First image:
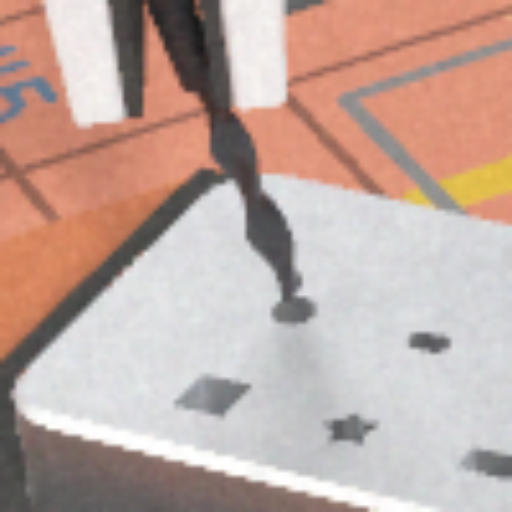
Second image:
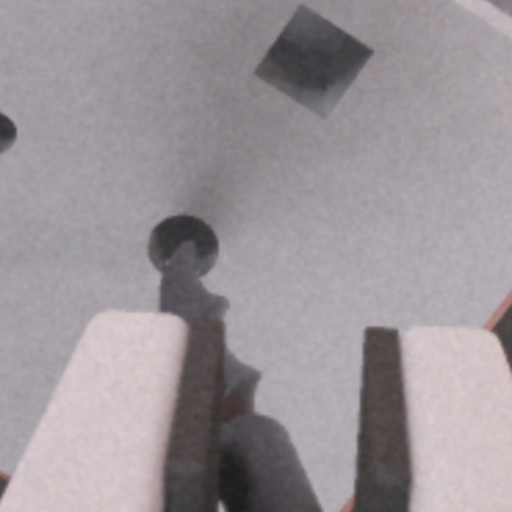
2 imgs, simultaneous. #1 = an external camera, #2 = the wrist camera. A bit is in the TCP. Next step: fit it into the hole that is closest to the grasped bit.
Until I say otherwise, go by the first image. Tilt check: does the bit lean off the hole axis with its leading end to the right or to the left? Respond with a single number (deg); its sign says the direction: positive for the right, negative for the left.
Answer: +12
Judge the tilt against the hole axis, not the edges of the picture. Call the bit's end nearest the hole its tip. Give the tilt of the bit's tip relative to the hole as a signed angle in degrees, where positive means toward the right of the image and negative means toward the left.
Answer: +12°
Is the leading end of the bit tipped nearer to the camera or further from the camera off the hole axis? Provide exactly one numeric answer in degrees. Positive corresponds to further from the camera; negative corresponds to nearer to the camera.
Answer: +3
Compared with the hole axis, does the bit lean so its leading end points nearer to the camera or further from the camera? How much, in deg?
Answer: 3 deg further
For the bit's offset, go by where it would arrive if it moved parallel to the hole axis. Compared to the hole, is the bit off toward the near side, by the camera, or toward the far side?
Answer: Toward the far side, 0.7 mm.
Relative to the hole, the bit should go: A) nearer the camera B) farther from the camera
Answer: A
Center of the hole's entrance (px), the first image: [294, 310]
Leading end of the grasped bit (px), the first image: [291, 288]
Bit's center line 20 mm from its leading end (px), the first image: [240, 168]
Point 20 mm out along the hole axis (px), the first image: [276, 178]
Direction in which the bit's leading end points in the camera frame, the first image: [0.26, 0.77, 0.58]
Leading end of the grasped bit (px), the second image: [179, 270]
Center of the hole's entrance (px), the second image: [183, 248]
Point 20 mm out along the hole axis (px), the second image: [161, 354]
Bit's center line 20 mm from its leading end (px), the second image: [216, 365]
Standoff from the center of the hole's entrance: 2.9 mm
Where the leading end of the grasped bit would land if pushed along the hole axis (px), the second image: [182, 256]
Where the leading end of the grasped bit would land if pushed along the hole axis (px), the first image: [294, 307]
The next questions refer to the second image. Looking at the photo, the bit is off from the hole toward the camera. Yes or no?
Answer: No
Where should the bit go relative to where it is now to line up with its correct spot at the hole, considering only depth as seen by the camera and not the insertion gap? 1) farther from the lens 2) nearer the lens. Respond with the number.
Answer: 2
